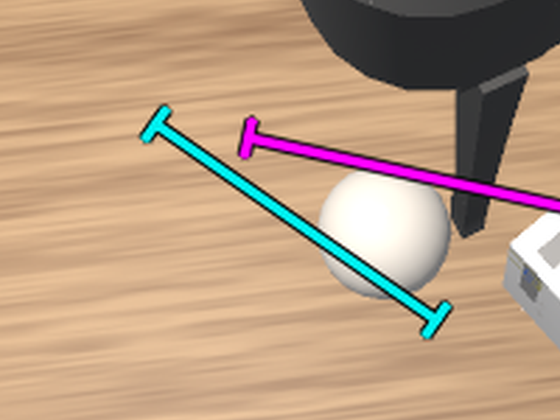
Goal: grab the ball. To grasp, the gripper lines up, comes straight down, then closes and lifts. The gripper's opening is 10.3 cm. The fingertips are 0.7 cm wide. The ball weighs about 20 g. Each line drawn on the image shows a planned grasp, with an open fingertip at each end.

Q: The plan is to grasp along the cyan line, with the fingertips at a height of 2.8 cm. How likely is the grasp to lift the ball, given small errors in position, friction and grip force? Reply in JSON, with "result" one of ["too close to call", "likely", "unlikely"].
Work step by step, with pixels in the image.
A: Open fingertips: (155, 124) and (436, 320)
Way in: clear.
The fingers overlap it by 0.8 cm from their tips.
They only catch its edge, so the first finger pushes it aside.
Answer: {"result": "unlikely"}
